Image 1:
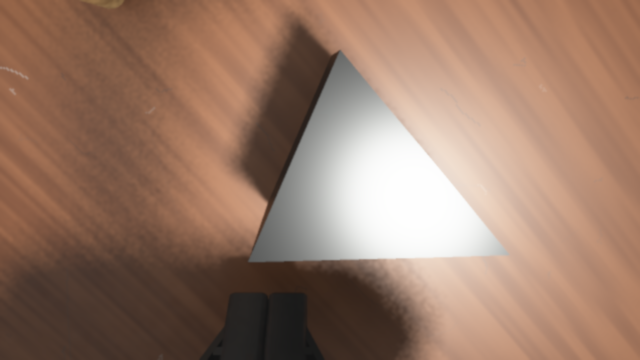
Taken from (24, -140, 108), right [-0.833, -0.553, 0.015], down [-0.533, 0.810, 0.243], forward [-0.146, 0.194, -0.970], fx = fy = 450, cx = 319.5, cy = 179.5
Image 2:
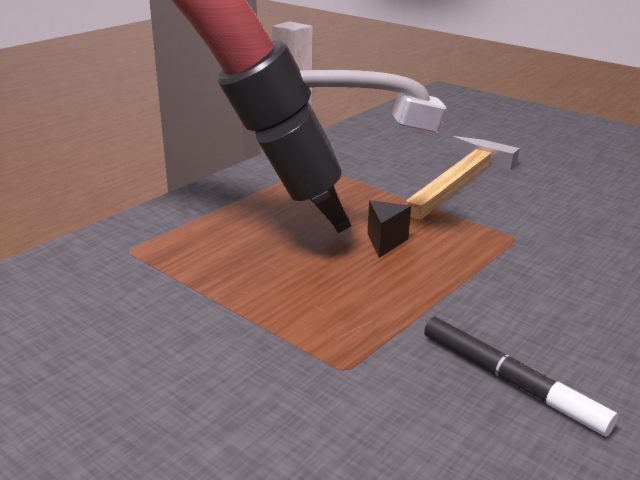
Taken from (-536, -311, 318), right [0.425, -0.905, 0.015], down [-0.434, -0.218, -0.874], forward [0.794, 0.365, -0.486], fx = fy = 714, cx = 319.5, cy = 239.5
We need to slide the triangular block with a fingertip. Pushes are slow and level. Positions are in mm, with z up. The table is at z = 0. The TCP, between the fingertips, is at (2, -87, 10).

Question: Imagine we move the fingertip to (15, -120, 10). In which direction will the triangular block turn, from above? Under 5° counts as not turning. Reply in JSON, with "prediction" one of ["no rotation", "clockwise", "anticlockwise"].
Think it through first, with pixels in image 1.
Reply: The push goes from (270, 309) to (297, 168).
In image 1, it goes mostly up.
The center of mass is at (357, 171). Projected to the push's height, it's at (354, 163).
The push's line passes left of the center of mass.
Pushing up, left of the center of mass, turns it clockwise.
Answer: {"prediction": "clockwise"}

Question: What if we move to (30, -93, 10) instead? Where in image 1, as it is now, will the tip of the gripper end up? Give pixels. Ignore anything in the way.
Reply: (176, 230)
